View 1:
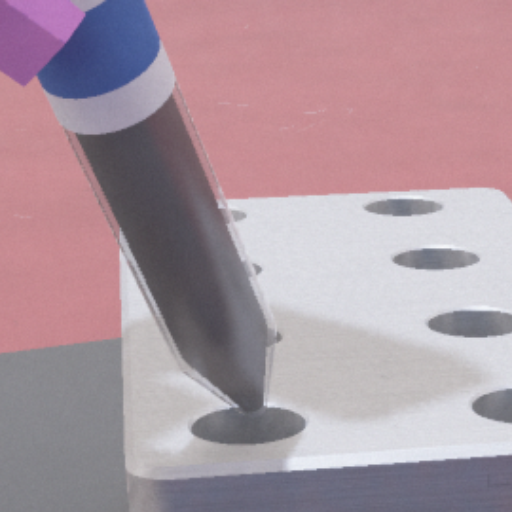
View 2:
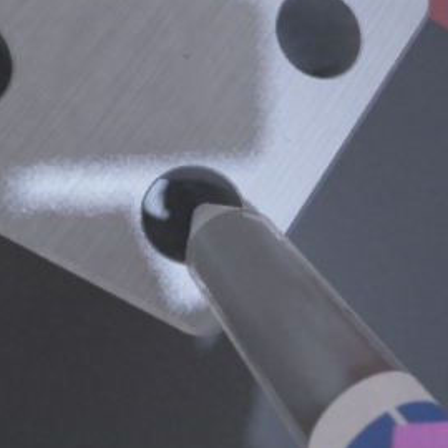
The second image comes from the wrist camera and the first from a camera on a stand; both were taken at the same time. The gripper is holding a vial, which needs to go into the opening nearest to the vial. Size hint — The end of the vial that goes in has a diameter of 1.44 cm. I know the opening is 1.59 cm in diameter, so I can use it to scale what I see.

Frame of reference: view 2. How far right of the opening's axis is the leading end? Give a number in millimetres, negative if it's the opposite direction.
+1

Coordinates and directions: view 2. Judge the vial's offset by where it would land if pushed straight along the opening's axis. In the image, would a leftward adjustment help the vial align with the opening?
Yes

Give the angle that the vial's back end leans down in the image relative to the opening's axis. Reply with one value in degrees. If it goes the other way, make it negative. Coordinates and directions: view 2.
+26

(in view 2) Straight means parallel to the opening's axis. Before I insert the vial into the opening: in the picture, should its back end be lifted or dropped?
Lifted

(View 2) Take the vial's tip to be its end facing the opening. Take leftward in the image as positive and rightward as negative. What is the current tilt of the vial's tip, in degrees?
9°

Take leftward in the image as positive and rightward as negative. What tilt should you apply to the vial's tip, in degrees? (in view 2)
-9°
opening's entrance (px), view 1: (248, 422)
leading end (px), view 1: (254, 408)
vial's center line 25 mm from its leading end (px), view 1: (194, 273)
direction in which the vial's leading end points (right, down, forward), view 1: [0.20, 0.62, 0.76]
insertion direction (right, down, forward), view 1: [0.00, 0.90, 0.43]
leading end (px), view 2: (204, 213)
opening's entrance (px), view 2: (195, 215)
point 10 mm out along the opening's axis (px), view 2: (207, 216)
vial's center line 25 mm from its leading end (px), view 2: (266, 293)
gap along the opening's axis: 2 mm
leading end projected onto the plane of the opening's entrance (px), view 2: (201, 213)
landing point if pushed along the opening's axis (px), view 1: (255, 423)

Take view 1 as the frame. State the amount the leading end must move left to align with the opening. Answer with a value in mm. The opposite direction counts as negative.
+1
